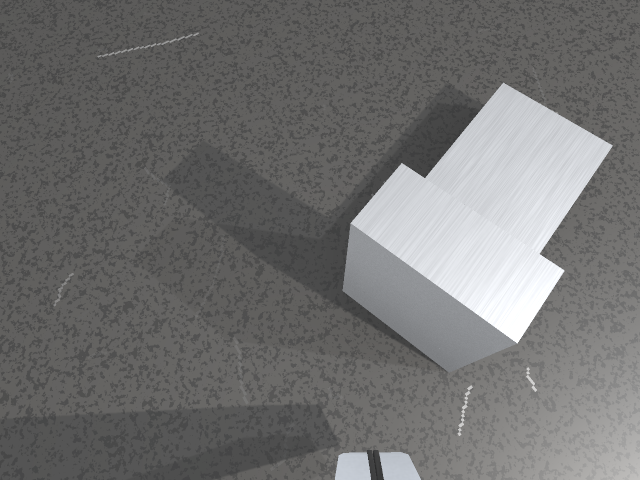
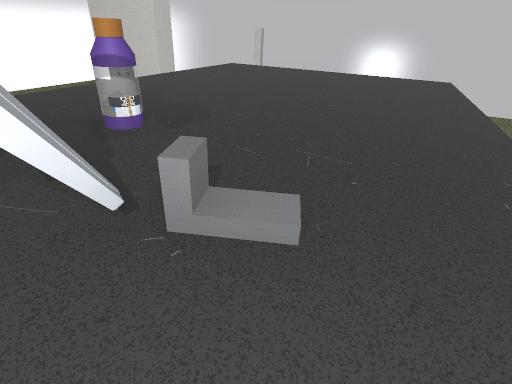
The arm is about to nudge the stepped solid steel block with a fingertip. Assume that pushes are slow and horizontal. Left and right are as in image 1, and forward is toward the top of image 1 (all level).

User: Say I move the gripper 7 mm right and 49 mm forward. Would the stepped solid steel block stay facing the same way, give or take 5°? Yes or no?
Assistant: No

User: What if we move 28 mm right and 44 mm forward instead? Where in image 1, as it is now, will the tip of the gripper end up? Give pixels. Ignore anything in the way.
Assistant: [477, 274]
